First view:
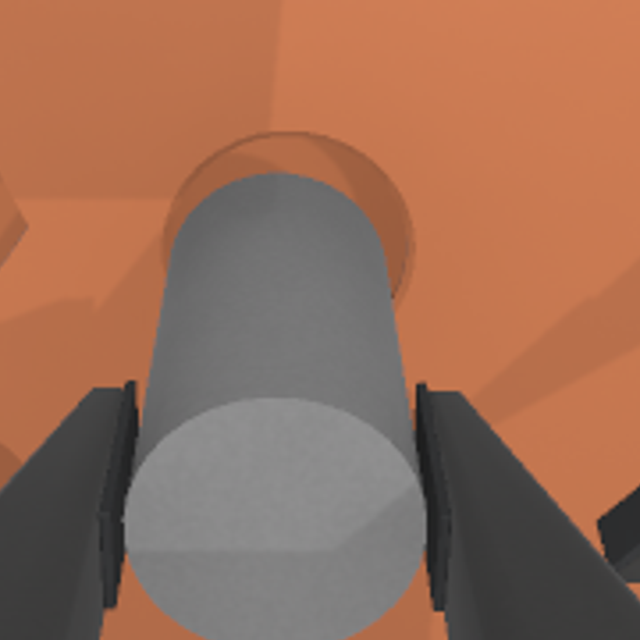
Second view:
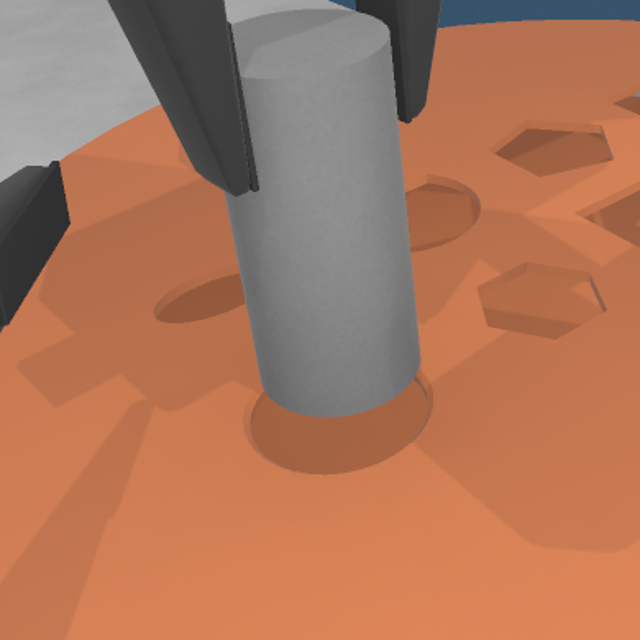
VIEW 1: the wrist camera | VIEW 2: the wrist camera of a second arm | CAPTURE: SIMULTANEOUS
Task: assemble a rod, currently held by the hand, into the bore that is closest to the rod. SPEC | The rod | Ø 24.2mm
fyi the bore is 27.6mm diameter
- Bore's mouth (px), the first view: (288, 254)
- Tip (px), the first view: (277, 277)
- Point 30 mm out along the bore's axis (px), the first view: (290, 369)
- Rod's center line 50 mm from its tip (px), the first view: (275, 520)
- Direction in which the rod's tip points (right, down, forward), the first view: [-0.02, -0.48, 0.88]
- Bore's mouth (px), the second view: (338, 405)
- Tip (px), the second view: (340, 363)
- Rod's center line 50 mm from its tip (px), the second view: (296, 53)
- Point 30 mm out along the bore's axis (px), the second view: (314, 241)
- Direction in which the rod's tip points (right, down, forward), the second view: [0.06, 0.87, 0.49]
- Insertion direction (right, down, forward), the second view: [0.06, 0.87, 0.49]
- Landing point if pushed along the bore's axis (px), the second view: (346, 402)
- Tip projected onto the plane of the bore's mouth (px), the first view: (277, 251)
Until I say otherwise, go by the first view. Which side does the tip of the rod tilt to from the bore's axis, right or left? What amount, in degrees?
0°
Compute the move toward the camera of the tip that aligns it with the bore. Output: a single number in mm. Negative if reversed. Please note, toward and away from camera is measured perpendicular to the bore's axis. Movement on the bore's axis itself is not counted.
-0.3
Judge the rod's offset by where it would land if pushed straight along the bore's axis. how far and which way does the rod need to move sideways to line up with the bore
1.3 mm right
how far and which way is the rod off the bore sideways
1.3 mm left
